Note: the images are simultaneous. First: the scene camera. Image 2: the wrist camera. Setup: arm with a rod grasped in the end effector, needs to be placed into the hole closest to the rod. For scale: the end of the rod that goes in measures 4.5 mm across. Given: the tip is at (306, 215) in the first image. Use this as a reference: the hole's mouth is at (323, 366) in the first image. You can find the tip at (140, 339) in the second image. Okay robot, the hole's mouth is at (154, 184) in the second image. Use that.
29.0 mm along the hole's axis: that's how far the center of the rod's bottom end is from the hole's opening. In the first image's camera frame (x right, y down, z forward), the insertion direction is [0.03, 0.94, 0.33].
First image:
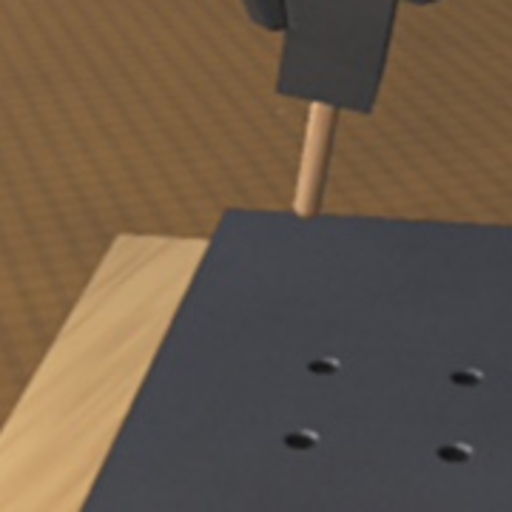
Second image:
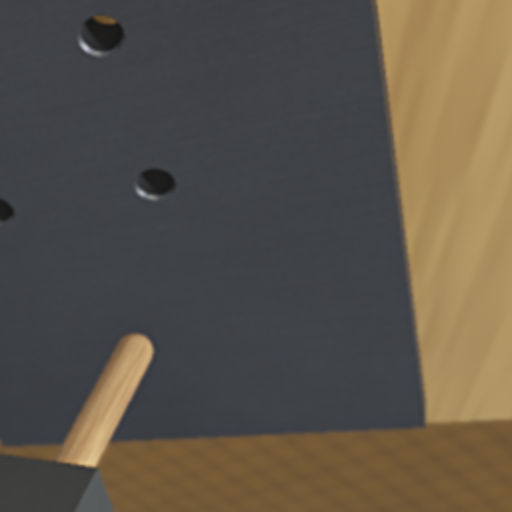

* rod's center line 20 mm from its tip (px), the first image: (324, 116)
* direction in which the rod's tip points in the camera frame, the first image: [-0.12, 0.85, 0.51]
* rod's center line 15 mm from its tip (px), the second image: (94, 426)
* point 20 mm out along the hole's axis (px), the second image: (134, 294)
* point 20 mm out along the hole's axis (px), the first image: (322, 261)
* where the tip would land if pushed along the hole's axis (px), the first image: (307, 369)

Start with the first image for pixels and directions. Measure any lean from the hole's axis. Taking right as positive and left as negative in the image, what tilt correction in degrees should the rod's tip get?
9°

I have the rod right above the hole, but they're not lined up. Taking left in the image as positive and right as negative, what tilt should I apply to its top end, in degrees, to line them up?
9°

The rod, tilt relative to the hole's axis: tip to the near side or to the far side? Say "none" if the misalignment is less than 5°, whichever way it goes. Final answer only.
far side
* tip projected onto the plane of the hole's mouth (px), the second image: (170, 173)

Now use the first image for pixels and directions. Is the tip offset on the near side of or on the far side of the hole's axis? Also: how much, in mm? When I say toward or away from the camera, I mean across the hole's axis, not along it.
1.0 mm to the near side
